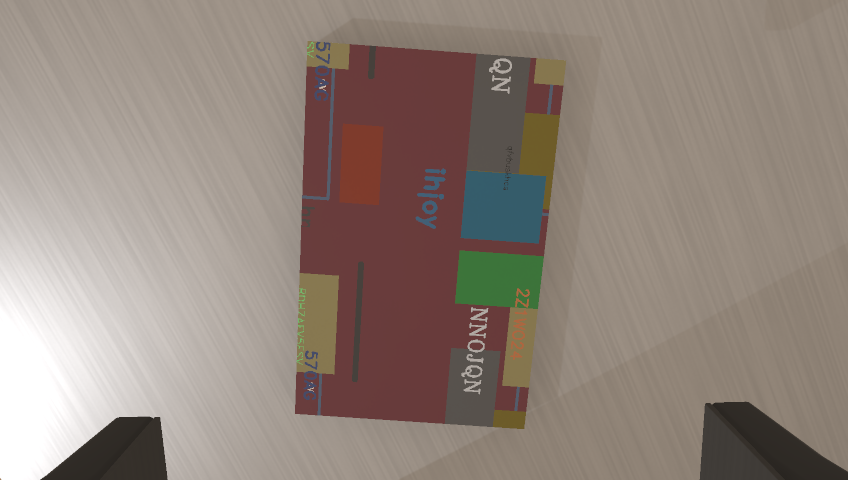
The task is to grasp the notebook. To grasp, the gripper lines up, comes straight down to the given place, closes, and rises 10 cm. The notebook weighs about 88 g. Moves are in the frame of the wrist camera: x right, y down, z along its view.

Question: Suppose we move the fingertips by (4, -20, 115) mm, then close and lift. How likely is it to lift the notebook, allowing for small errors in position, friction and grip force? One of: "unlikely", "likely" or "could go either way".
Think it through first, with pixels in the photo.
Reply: Open fingertips: (314, 291) and (568, 284)
Their height above the table: 5 mm
Way in: a finger hits the notebook at (311, 320).
Answer: unlikely
